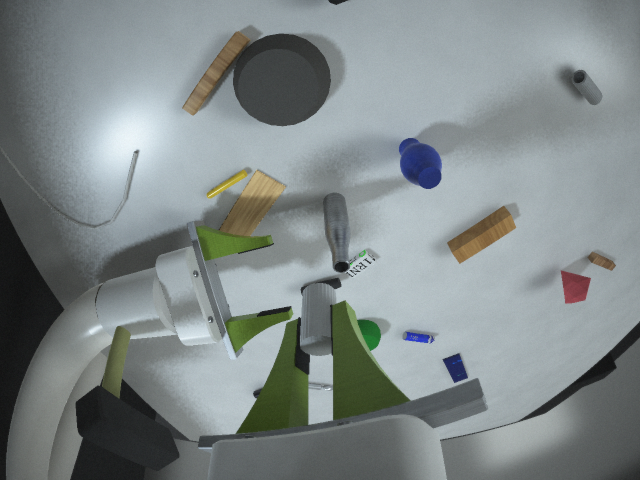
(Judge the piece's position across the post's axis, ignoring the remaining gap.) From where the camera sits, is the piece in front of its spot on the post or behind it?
in front

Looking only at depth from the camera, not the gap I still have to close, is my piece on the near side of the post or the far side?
It's on the near side.

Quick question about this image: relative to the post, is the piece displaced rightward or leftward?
It's displaced leftward.

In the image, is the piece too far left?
Yes

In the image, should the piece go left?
No

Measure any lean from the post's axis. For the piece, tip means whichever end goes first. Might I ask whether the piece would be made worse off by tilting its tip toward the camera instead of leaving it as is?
No

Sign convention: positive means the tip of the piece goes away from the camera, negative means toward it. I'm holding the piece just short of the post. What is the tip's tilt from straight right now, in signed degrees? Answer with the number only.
3
